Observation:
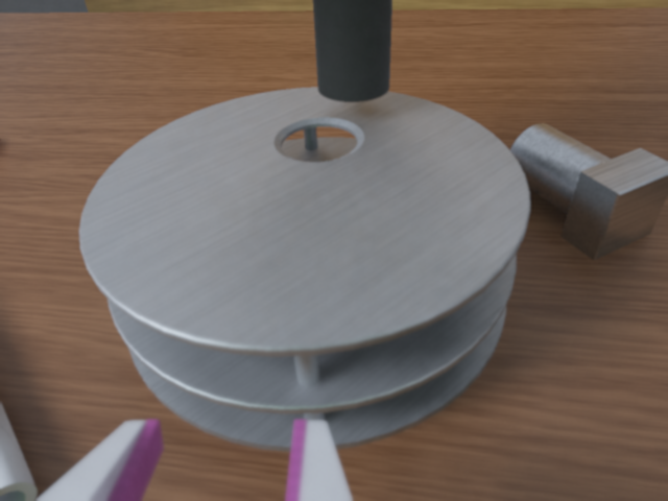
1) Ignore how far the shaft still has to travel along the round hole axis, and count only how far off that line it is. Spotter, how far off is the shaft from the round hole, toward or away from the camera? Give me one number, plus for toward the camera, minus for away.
-17.5 mm
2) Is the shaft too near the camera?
No
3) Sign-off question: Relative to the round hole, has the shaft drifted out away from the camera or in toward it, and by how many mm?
Out away from the camera, 17.5 mm
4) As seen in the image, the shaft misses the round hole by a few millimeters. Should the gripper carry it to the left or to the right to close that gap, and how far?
To the left, 11.9 mm
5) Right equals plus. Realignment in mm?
-11.9 mm
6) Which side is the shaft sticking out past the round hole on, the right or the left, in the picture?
right
